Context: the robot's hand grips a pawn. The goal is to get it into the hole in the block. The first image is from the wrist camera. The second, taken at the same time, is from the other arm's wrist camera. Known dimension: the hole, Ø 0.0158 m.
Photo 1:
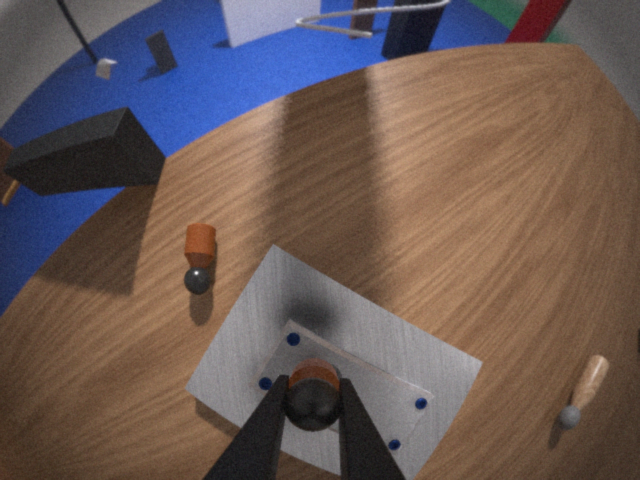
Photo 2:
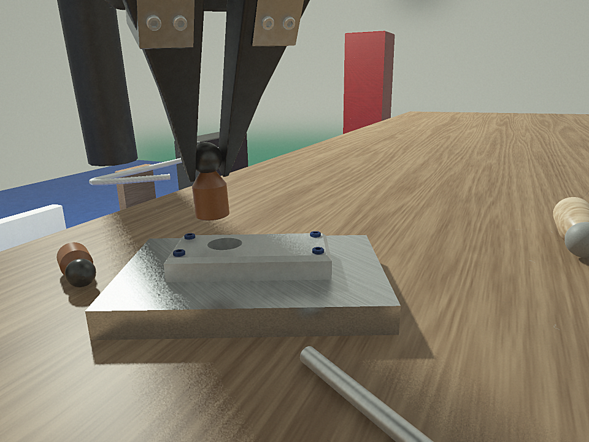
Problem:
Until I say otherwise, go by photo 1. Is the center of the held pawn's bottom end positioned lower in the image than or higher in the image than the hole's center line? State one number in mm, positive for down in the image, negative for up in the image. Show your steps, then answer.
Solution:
Leading end at (314, 379), hole at (322, 381)
Gap along the axis ≈ 12.9 mm
Pushed straight in, it lands at (313, 371)
Its miss has a component of 10.1 px up in the image
Scale that way ≈ 2.44 px/mm
Offset = 10.1 / 2.44 = 4.1 mm
=> -4.1
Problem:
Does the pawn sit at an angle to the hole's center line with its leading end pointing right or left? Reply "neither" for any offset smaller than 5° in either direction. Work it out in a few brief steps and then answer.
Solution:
Leading end at (314, 379)
30 mm back along its center line: (312, 410)
If it were straight, that would be at (317, 410)
The difference has a component of 4.9 px left
At about 4.56 px/mm, that's 4.9 / 4.56 = 1.1 mm
Its rear end leans asin(1.1 / 30) = 2° that way, so its leading end points right
=> neither
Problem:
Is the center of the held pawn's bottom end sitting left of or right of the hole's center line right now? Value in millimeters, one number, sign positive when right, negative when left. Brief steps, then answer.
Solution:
Leading end at (314, 379), hole at (322, 381)
Gap along the axis ≈ 12.9 mm
Pushed straight in, it lands at (313, 371)
Its miss has a component of 8.6 px left
Scale that way ≈ 2.63 px/mm
Offset = 8.6 / 2.63 = 3.3 mm
=> -3.3
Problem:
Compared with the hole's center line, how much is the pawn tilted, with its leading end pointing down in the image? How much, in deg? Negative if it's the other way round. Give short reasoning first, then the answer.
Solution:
Leading end at (314, 379)
30 mm back along its center line: (312, 410)
If it were straight, that would be at (317, 410)
The difference has a component of 0.7 px up in the image
At about 3.95 px/mm, that's 0.7 / 3.95 = 0.2 mm
Its rear end leans asin(0.2 / 30) = 0° that way
=> 0
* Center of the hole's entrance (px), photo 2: (224, 243)
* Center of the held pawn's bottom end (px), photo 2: (212, 215)
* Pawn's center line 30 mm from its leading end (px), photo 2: (205, 149)
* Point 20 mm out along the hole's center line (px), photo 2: (222, 201)
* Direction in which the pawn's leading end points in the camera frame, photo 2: [0.05, 0.95, 0.32]
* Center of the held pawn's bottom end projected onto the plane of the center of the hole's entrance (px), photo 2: (214, 242)
